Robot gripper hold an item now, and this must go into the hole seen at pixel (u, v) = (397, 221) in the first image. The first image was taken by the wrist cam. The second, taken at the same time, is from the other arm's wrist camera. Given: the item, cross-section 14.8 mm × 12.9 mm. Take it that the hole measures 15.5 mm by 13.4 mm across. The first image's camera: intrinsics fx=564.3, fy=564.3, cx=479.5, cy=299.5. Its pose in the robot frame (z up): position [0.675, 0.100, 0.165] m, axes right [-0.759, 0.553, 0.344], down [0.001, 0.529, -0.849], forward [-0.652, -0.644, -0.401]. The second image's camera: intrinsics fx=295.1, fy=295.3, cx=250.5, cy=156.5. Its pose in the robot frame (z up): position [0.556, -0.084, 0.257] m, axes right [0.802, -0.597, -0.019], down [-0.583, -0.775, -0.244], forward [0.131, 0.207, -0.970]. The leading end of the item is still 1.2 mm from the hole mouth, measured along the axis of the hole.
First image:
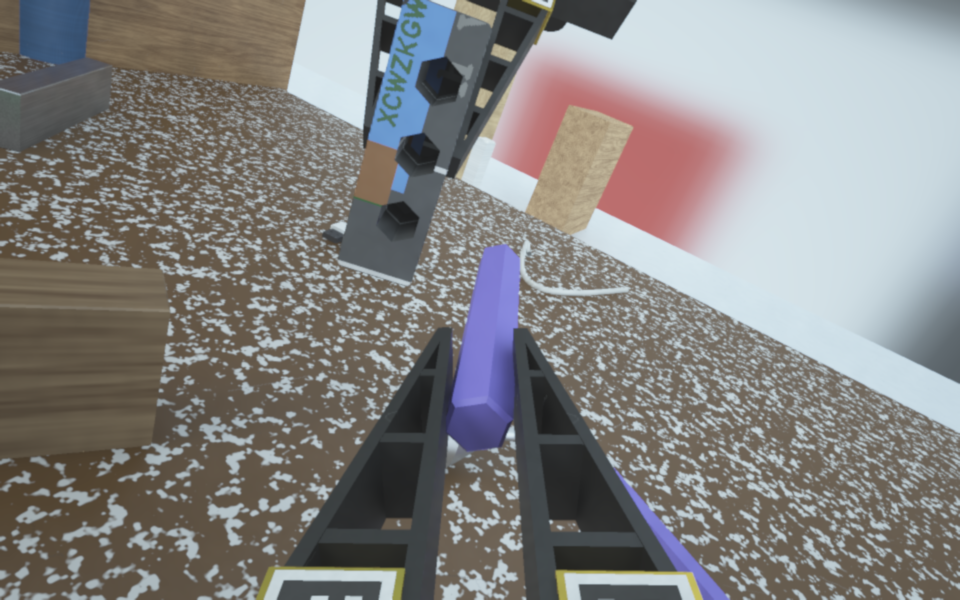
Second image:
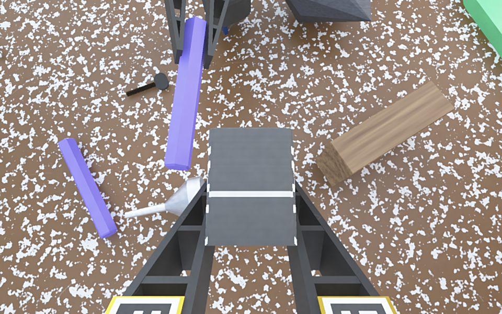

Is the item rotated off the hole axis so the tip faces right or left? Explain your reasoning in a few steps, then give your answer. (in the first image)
Tip at [499, 262]
50 mm back along its center line: [490, 327]
If it were straight, that would be at [503, 328]
The difference has a component of 13.1 px left
At about 3.67 px/mm, that's 13.1 / 3.67 = 3.6 mm
Its back end leans asin(3.6 / 50) = 4° that way, so its tip points right
So: right

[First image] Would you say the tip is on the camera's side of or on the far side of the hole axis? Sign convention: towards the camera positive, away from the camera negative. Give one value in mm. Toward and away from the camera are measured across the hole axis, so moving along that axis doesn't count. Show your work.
The first image: tip at [499, 262], hole at [397, 221]
The second image: tip at [177, 168], hole at [245, 169]
Let g be the gap along the axis, d the offset away from the first image's camera, and s the offset to the right in the first image
s ≈ 37.1 mm
In the first image it looks -3.0 mm out along the axis: 0.33 g + 0.91 d - 0.27 s = -3.0
In the second image it looks 0.7 mm out along the axis: 0.98 g - 0.2 d + 0.03 s = 0.7
Solving: g = 1.1 mm, d = 7.3 mm
So: -7.3

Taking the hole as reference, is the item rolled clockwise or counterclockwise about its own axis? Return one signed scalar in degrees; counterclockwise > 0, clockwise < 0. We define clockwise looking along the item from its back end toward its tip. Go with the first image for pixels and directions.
+2
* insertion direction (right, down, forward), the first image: [0.01, -0.42, 0.91]
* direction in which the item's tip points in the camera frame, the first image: [0.08, -0.41, 0.91]
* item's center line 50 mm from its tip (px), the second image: [188, 86]
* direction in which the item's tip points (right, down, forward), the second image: [-0.07, 0.96, -0.26]
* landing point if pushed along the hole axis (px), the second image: [176, 170]
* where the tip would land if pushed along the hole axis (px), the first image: [499, 260]
